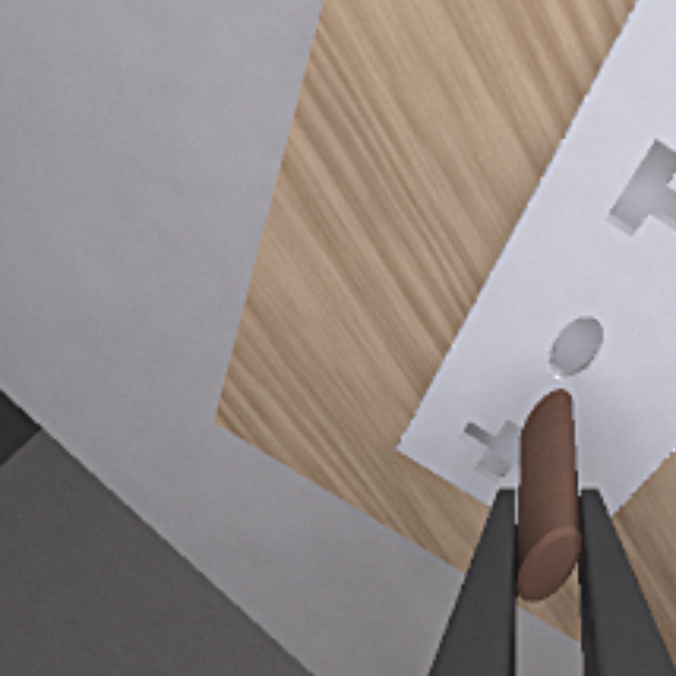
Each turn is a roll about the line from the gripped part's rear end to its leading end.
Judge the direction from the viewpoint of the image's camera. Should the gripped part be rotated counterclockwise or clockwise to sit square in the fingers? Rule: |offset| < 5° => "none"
counterclockwise
